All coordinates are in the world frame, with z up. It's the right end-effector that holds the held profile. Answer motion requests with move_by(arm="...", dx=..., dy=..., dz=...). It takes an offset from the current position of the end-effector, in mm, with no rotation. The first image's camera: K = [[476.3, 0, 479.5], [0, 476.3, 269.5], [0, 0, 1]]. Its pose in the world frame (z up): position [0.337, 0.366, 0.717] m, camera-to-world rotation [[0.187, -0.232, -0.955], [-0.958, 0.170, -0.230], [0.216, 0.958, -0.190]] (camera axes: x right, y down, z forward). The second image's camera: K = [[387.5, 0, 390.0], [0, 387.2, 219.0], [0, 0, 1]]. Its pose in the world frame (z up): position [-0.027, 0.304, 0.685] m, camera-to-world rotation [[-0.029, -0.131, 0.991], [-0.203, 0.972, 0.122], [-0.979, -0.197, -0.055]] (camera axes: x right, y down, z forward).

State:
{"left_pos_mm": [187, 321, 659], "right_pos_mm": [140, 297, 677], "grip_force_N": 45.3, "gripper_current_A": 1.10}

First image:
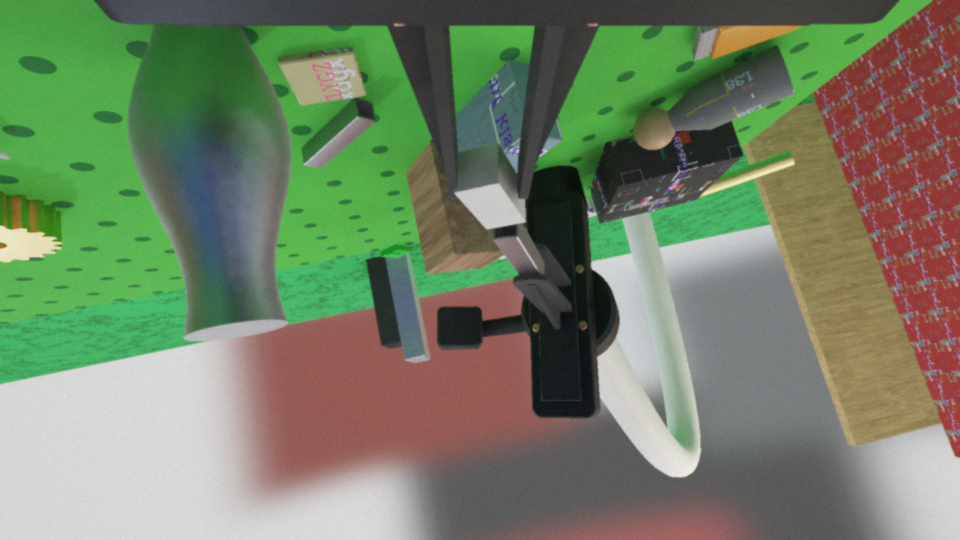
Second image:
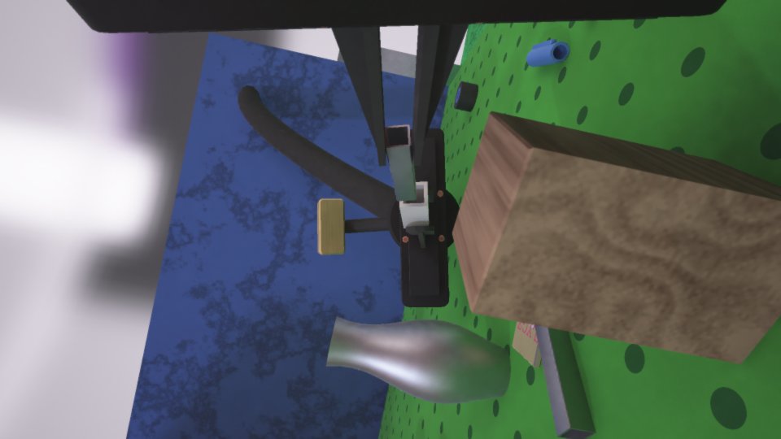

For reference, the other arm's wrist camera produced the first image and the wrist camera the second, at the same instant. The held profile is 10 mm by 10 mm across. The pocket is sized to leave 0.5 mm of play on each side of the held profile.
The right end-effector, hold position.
move_by(arm="right", dx=0, dy=0, dz=0)

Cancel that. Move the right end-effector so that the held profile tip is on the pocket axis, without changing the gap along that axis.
move_by(arm="right", dx=1, dy=-4, dz=-3)
